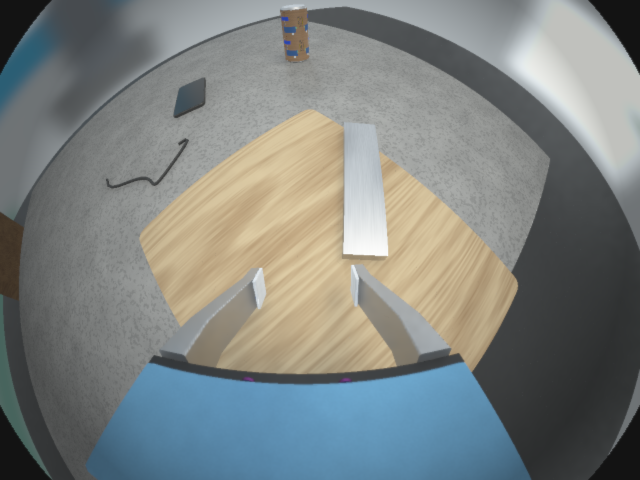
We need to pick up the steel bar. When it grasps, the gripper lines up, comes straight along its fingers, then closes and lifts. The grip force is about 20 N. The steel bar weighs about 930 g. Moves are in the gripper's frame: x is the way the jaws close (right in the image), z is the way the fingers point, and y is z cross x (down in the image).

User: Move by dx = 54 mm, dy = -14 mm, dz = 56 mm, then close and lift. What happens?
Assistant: It swings in the fingers, since they grip too far from its center of mass.

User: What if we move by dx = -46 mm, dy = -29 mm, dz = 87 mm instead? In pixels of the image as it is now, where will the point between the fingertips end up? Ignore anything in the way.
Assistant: (266, 217)

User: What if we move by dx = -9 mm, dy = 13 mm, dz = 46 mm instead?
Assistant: (300, 269)
